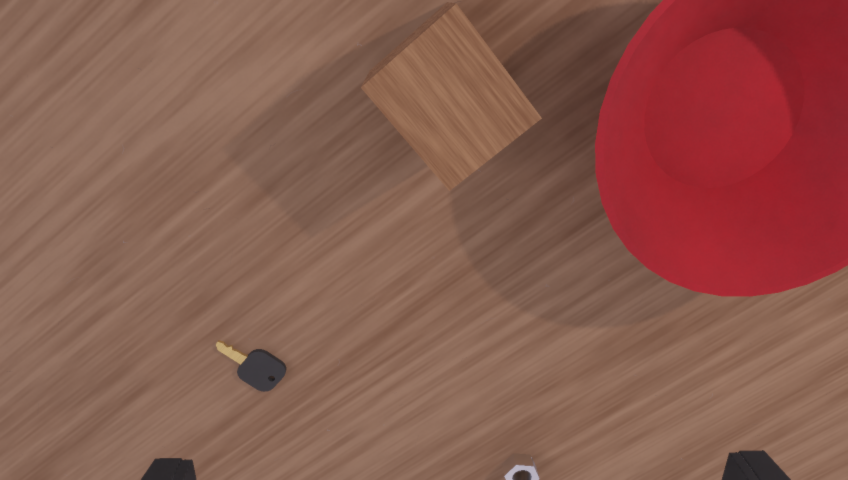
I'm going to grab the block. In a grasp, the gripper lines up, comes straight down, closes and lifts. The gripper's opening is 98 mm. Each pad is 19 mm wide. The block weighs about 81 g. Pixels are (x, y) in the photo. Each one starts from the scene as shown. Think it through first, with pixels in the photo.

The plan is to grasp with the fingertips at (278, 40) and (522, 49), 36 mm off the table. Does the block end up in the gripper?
Way in: clear.
The fingers overlap it by 18 mm from their tips.
They meet a corner or a slope.
That's too steep for friction to hold.
Answer: No

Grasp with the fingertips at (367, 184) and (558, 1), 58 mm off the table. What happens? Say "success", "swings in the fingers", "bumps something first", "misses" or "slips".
Way in: clear.
Between the pads: nothing. They close 4 mm short of it.
Answer: misses
